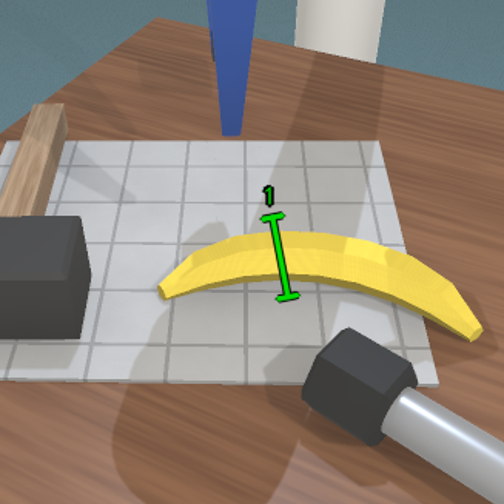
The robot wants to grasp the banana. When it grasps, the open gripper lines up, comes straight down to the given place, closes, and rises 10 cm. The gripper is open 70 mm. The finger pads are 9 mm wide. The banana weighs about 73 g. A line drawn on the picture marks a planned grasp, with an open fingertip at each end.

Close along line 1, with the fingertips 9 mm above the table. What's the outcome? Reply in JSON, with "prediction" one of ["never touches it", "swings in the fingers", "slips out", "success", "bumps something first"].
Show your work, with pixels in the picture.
Open fingertips: (272, 217) and (288, 297)
Way in: clear.
The fingers overlap it by 17 mm from their tips.
Width at the pads: 30 mm
Once gripped, the pads press on it about 5° from head-on.
Weight: about 73 g
Center of mass: (319, 269), 24 mm horizontally from the middle of where it's gripped
The pads can hold that.
Answer: {"prediction": "success"}
